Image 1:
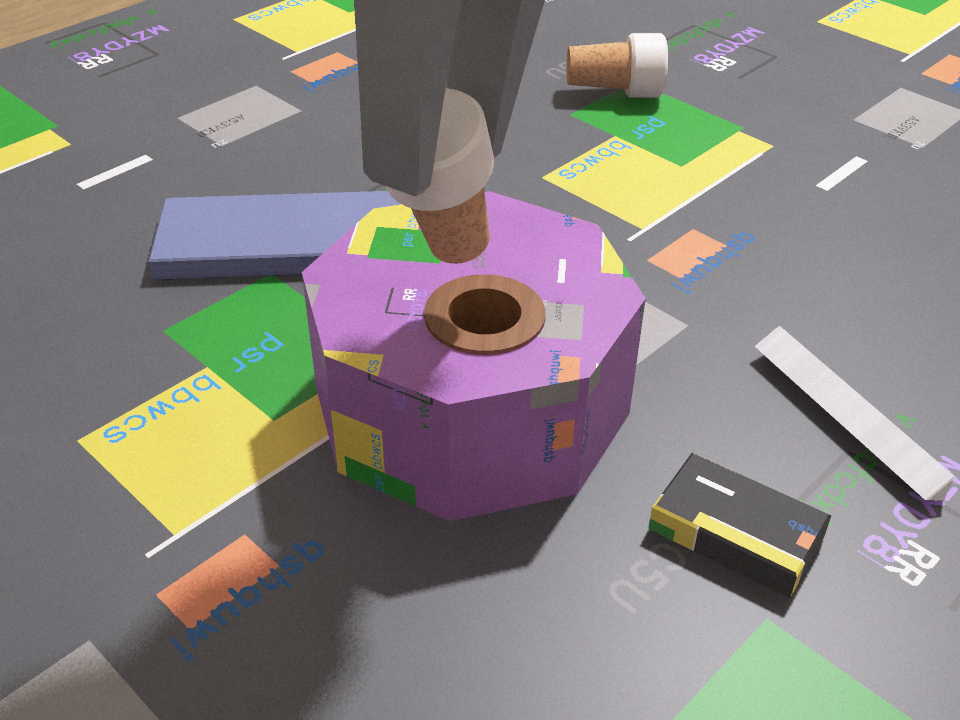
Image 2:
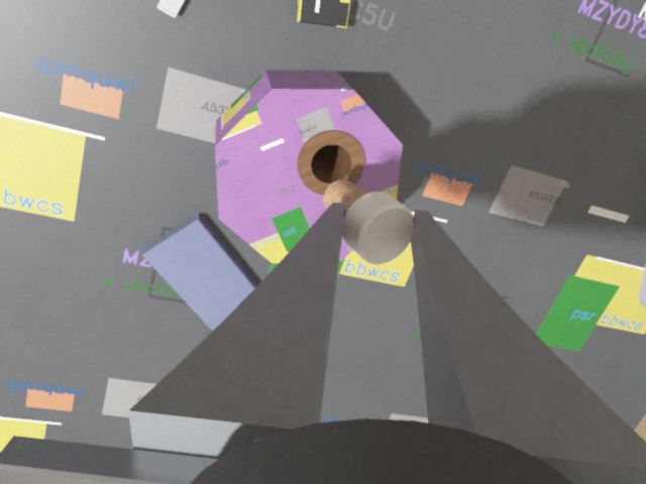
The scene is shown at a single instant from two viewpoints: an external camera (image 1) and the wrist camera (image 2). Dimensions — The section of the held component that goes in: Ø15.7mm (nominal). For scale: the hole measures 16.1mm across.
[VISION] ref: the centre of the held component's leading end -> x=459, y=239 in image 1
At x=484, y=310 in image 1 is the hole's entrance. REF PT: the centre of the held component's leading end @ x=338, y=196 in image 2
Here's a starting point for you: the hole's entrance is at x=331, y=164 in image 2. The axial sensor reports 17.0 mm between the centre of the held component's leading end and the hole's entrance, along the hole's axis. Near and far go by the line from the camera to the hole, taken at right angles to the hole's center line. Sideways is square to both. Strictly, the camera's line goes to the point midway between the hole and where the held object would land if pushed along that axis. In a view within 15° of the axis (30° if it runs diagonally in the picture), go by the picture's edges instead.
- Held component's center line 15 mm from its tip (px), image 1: x=445, y=191
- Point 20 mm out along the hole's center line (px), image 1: x=486, y=235
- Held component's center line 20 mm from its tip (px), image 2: x=367, y=219
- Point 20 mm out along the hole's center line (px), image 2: x=341, y=183
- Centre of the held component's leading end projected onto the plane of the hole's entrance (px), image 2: x=330, y=179
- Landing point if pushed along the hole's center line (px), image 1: x=459, y=302

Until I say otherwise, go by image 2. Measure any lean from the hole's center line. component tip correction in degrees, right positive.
15

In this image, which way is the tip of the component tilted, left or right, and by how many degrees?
Left, 15 degrees

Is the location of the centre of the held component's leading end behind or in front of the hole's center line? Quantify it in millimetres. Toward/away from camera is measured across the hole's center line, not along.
5.6 mm behind

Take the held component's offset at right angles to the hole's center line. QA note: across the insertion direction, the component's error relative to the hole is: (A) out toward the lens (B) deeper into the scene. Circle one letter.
B

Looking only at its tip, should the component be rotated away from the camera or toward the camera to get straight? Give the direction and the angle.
Away from the camera, 10°

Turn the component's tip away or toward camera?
away
